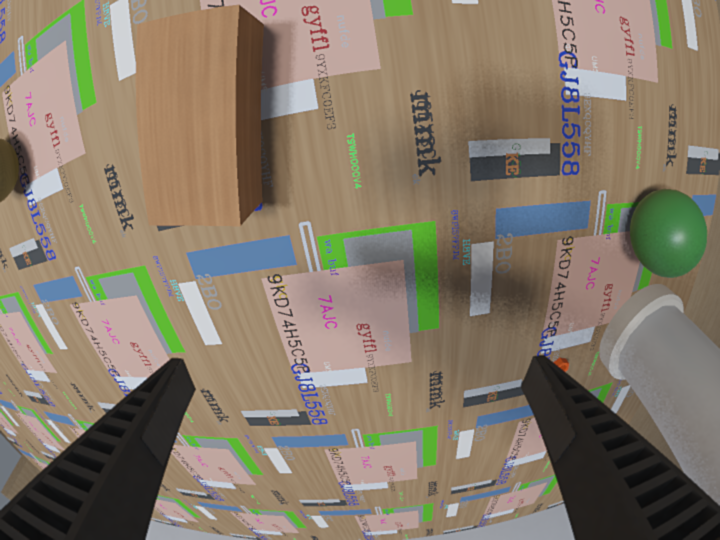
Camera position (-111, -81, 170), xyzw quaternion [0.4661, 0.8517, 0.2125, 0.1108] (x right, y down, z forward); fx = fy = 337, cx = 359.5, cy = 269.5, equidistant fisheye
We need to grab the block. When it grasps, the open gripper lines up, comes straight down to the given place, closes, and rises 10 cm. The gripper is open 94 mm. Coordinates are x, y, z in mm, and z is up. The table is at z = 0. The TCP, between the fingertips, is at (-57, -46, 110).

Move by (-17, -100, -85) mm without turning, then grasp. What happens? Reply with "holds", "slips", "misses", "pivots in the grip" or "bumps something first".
holds

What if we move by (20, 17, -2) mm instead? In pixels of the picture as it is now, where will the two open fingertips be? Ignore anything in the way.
(225, 425) and (509, 421)

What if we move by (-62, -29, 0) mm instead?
(158, 107) and (619, 121)
